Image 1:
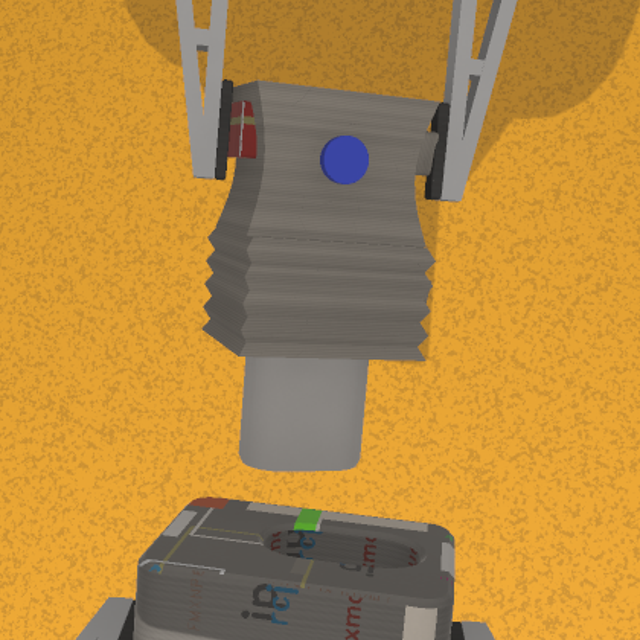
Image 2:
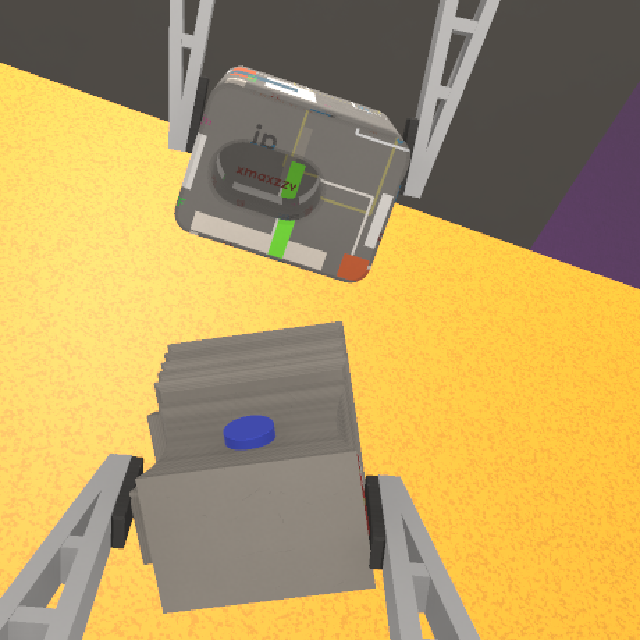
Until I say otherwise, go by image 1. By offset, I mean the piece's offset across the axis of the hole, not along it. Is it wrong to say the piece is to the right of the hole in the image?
Yes
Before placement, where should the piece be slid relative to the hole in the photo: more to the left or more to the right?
It should be slid more to the right.
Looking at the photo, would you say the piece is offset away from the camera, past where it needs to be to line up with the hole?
Yes
